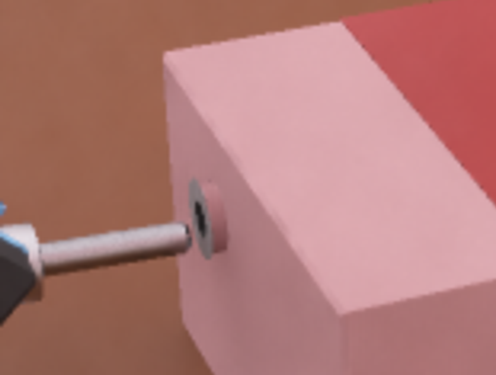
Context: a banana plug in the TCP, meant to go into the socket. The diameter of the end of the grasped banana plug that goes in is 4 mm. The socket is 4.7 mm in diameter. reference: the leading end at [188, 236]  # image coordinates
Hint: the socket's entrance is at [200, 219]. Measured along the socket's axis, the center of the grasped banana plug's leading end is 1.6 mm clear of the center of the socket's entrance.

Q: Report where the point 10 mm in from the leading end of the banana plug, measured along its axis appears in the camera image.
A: [104, 250]
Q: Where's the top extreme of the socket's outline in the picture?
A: [197, 200]
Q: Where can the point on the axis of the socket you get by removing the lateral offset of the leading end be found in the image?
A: [187, 221]
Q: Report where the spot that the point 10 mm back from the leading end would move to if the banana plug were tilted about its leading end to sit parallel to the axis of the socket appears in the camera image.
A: [105, 254]
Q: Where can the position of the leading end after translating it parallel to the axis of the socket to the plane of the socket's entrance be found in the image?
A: [201, 234]
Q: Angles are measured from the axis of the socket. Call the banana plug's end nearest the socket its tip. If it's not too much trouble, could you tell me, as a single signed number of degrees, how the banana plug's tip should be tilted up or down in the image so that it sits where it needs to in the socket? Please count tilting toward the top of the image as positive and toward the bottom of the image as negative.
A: +2.5°
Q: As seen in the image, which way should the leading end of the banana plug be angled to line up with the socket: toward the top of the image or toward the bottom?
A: top
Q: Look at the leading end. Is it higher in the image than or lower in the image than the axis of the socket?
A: lower
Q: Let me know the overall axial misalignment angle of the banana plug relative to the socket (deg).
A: 2.9
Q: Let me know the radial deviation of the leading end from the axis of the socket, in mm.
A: 2.1
